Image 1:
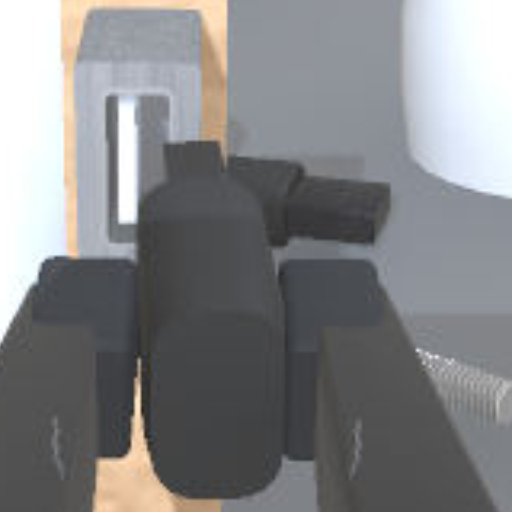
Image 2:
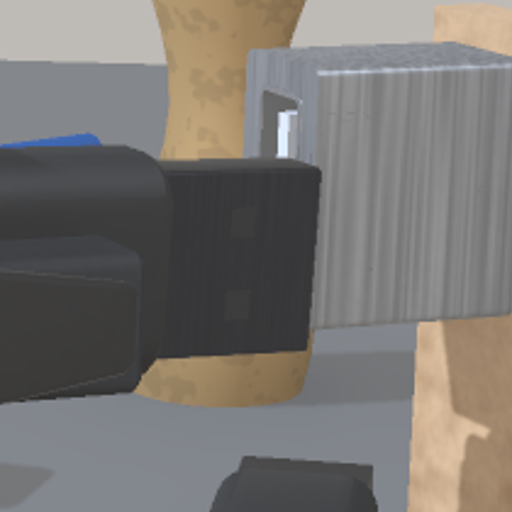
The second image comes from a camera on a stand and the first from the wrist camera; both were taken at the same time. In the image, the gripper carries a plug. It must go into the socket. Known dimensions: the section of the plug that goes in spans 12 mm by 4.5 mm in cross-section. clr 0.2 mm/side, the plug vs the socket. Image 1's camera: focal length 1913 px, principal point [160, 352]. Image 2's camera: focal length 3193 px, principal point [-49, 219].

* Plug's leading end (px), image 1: [191, 213]
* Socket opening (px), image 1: [138, 169]
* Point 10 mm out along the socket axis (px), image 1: [133, 216]
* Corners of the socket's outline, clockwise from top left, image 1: [105, 93], [169, 93], [169, 243], [108, 242]
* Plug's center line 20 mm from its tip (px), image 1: [204, 309]
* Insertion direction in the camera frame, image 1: [0.03, -0.43, 0.90]
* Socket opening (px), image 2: [276, 188]
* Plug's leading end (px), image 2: [298, 253]
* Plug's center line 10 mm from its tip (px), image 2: [163, 259]
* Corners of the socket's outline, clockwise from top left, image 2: [263, 89], [298, 100], [290, 288], [255, 273]
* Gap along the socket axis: 0.5 mm
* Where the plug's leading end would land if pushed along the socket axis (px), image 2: [304, 253]
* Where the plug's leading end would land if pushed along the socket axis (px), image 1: [191, 211]
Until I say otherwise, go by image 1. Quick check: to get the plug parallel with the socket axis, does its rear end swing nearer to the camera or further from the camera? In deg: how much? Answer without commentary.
Further, 2 degrees
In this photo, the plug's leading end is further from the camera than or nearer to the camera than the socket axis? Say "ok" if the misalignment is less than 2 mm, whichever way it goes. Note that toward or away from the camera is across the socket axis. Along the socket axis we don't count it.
Further
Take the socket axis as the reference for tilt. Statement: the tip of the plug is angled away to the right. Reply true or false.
false
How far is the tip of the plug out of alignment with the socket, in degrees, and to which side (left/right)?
3 degrees, left
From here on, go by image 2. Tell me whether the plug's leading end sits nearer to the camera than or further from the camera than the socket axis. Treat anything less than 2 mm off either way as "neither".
Nearer
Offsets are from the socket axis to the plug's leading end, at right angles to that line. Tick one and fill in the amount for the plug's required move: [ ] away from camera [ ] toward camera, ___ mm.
Away from camera, 3.3 mm
